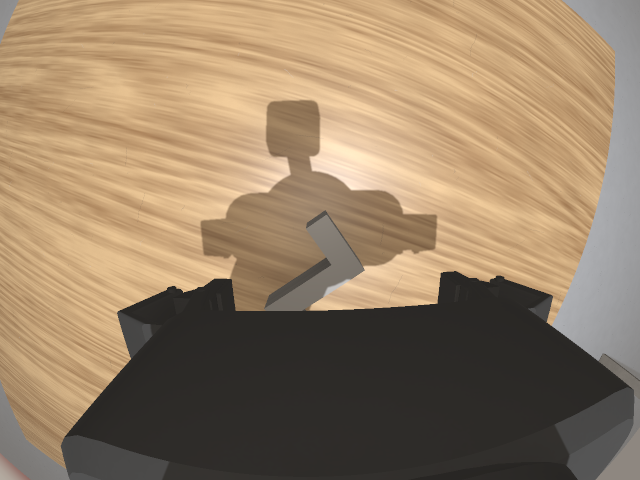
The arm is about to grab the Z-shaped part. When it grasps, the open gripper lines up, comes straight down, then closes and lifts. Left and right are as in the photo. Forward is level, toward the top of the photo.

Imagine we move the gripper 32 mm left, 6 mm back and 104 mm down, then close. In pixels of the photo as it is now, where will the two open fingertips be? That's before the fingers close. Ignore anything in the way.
[230, 257] and [353, 254]

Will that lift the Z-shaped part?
No.

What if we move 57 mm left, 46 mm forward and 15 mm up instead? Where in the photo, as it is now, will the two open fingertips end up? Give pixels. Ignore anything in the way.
[113, 217] and [332, 206]

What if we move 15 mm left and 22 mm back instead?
[212, 335] and [406, 331]

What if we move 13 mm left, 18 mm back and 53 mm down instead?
[239, 293] and [389, 289]

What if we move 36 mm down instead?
[249, 277] and [416, 272]
